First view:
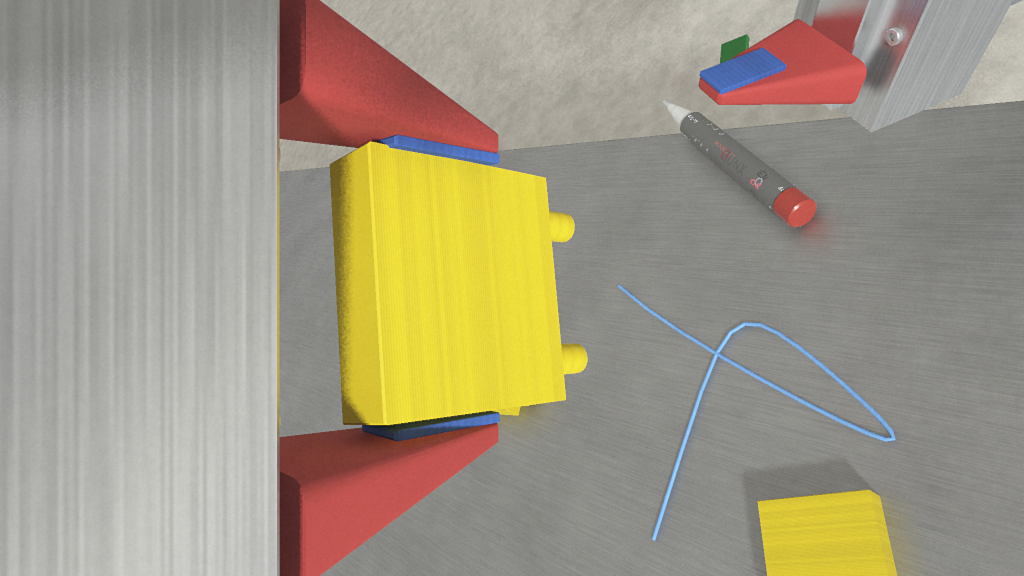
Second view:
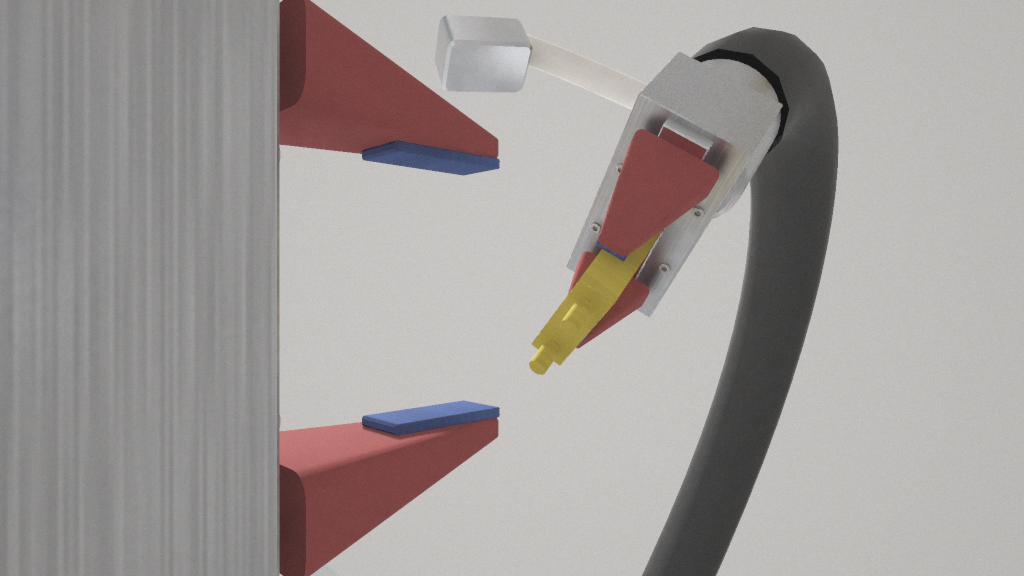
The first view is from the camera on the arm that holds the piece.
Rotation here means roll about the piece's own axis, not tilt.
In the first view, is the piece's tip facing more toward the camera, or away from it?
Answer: Away
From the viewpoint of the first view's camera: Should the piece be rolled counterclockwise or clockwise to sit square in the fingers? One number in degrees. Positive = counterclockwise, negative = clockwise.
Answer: -8
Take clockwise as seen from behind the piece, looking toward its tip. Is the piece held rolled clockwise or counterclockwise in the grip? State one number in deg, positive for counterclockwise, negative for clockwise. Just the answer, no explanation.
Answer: 8
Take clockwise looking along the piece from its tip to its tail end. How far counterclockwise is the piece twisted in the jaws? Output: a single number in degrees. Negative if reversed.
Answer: -8
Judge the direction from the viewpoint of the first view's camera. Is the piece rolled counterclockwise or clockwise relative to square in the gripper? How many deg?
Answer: 8° counterclockwise
